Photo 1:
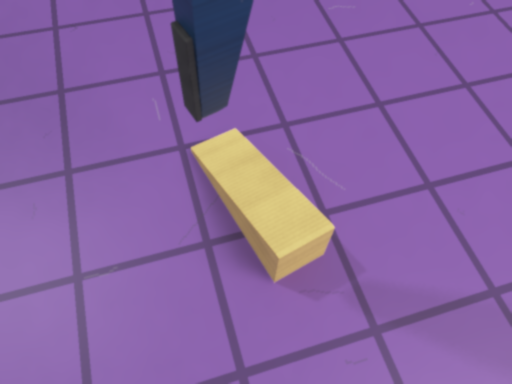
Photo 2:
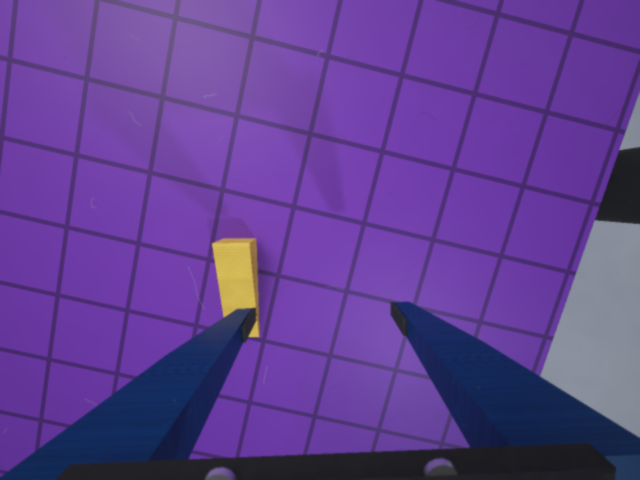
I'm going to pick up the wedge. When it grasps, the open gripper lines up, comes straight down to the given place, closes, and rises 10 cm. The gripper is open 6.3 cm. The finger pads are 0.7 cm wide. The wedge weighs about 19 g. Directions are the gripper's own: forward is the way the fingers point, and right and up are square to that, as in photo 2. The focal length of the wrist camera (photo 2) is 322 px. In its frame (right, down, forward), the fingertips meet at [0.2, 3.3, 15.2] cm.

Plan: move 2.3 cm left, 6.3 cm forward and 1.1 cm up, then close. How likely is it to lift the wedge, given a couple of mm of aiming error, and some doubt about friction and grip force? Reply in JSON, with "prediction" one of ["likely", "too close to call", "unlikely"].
{"prediction": "unlikely"}

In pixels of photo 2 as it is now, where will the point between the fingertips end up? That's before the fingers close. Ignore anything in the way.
[286, 263]

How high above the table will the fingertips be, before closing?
1.0 cm
